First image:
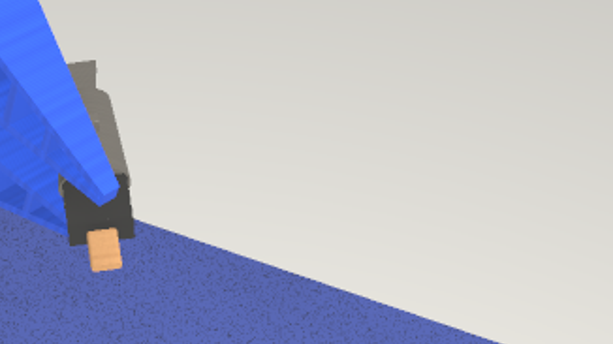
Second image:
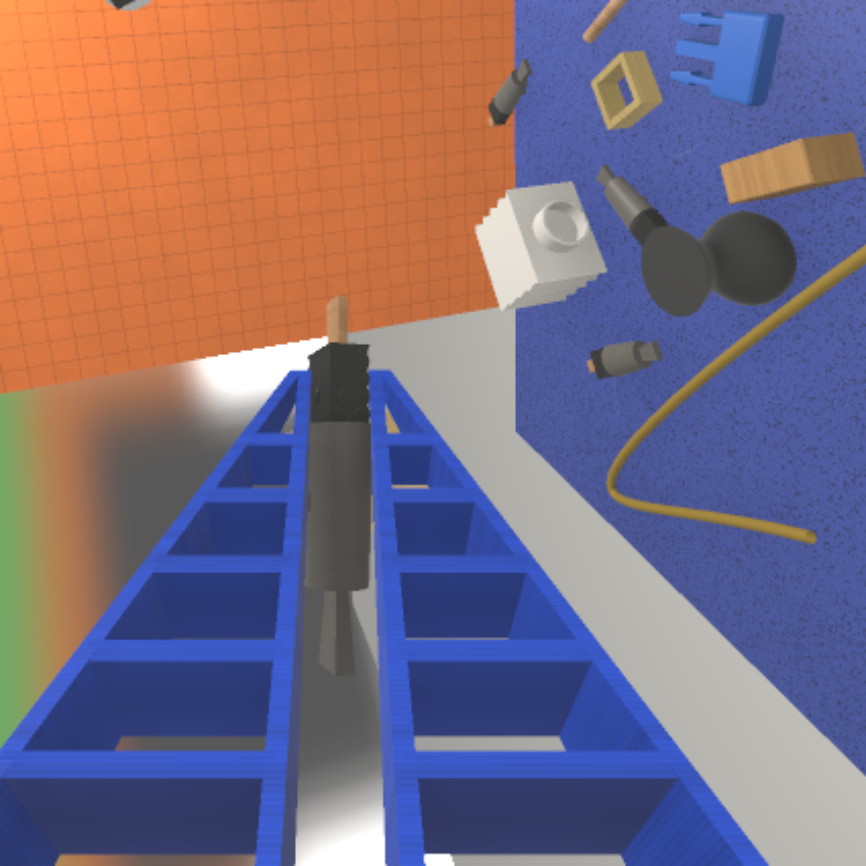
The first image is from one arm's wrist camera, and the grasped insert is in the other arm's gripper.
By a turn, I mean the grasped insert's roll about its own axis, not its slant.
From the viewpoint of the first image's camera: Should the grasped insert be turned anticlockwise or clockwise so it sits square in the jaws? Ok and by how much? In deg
Clockwise, 17.6°
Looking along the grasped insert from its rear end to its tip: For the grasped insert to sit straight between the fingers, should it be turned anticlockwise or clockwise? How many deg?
Anticlockwise, 17.6°
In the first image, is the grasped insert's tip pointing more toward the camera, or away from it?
Toward
